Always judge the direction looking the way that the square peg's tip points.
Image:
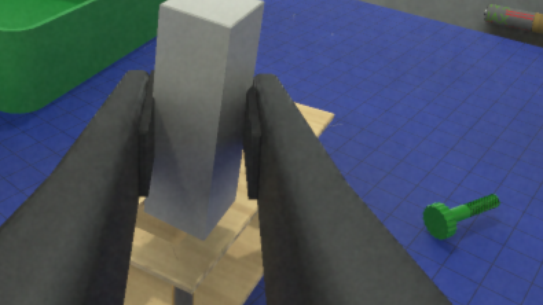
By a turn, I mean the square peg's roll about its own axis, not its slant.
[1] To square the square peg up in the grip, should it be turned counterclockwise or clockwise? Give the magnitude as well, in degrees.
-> counterclockwise, 28 degrees
